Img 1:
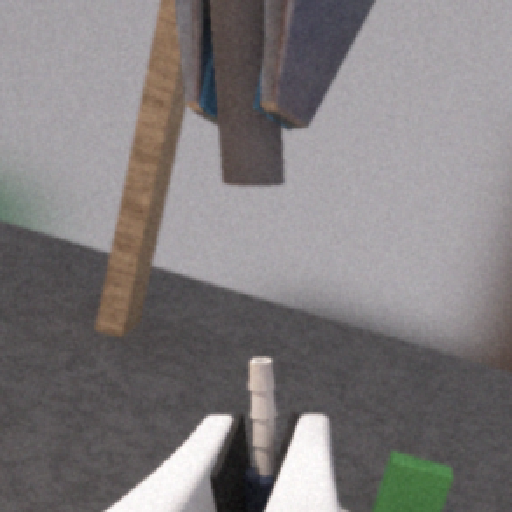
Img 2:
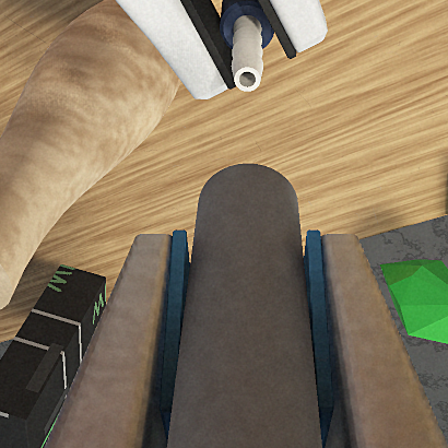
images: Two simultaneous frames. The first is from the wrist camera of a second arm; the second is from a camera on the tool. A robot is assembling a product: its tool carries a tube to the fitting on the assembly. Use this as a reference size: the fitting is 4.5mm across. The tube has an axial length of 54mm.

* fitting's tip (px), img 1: (260, 361)
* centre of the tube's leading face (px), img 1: (253, 183)
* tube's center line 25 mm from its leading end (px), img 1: (244, 16)
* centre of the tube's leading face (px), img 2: (248, 205)
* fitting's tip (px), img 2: (247, 79)
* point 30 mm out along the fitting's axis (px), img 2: (247, 196)
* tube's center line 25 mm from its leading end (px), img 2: (245, 395)
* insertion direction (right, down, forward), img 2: [0.00, -0.46, 0.89]
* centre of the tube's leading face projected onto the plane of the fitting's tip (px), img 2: (247, 86)
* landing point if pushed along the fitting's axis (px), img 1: (264, 359)

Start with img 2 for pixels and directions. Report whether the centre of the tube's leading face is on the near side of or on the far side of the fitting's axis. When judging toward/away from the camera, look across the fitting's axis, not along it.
far side

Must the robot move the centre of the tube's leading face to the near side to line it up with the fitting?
yes

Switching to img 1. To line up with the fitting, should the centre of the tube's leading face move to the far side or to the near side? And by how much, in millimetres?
near side, 0.8 mm
